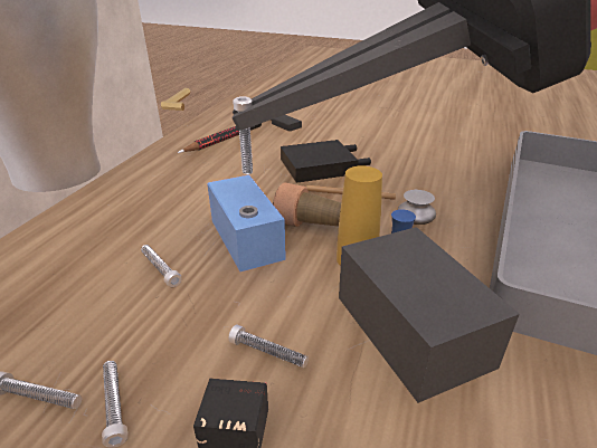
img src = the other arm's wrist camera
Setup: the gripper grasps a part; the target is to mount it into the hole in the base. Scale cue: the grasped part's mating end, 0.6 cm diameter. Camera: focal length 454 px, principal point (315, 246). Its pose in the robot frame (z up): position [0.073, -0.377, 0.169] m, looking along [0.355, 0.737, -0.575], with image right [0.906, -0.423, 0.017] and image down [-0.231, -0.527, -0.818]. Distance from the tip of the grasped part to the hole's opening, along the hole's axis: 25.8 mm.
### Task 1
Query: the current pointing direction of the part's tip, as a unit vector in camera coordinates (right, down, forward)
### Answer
[-0.03, 0.79, 0.62]
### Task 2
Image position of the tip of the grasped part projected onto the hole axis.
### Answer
(245, 169)
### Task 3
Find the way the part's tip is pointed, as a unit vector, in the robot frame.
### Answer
[0.01, 0.05, -1.00]
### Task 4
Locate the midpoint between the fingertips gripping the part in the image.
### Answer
(235, 120)
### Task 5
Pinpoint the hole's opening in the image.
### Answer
(248, 209)
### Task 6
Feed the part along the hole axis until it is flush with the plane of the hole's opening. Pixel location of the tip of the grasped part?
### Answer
(250, 212)
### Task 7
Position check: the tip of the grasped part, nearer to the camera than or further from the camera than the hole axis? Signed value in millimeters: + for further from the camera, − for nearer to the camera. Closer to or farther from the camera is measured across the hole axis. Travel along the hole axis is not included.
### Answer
-3.6
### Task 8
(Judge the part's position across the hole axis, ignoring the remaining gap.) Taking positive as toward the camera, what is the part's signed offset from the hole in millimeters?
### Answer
+3.6 mm
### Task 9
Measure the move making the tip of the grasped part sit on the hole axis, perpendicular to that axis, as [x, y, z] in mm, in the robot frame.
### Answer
[-0.2, 3.8, 0.0]
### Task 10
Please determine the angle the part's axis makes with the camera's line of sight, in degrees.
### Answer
61.4 degrees
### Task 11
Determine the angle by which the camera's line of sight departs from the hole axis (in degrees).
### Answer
59.8 degrees
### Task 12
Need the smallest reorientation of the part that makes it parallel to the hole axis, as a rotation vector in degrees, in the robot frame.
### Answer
[-3, 1, 0]
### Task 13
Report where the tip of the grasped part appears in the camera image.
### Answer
(247, 172)
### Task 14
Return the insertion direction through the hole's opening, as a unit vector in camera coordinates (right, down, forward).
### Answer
[-0.02, 0.82, 0.57]
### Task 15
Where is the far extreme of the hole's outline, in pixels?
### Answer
(248, 206)
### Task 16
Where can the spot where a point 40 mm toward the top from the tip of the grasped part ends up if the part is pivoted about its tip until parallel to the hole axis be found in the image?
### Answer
(242, 99)
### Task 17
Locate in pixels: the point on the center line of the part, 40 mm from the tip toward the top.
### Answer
(242, 100)
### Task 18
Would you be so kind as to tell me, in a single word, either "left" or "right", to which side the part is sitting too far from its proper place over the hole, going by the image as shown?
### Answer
right
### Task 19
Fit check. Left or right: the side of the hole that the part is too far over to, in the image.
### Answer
Right
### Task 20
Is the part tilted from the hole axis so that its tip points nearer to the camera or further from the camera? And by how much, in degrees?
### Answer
Further, 3.0 degrees
